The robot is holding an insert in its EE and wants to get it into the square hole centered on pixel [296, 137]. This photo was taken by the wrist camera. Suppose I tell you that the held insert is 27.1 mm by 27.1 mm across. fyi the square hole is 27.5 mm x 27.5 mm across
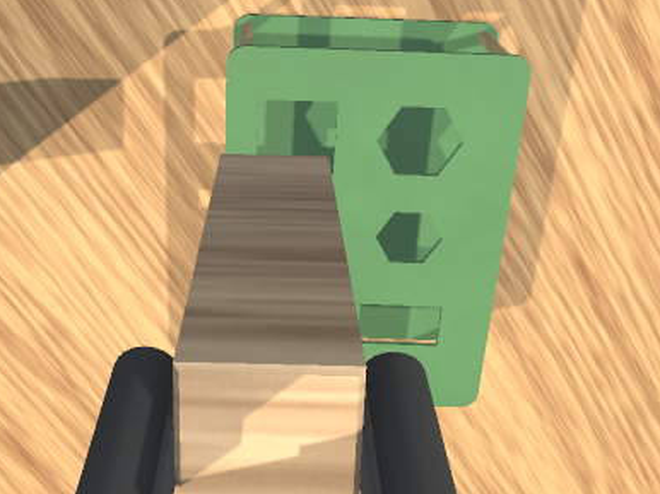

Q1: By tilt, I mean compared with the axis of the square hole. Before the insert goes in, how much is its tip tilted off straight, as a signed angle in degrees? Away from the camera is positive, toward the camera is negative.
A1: +6°
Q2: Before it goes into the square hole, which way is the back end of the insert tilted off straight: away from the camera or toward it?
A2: The back end is tilted 6° toward the camera.
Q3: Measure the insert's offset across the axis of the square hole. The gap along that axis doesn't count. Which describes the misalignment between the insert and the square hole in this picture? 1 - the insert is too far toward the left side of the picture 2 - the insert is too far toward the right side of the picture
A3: 1
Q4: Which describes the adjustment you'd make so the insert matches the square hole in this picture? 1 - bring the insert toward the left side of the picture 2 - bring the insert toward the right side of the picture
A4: 2
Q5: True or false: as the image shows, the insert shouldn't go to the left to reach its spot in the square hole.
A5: True
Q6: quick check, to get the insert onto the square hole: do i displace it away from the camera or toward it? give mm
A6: away from the camera, 12.3 mm
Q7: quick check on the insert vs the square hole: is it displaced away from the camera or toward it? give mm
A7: toward the camera, 12.3 mm
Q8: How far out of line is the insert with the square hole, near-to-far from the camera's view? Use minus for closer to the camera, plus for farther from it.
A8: -12.3 mm
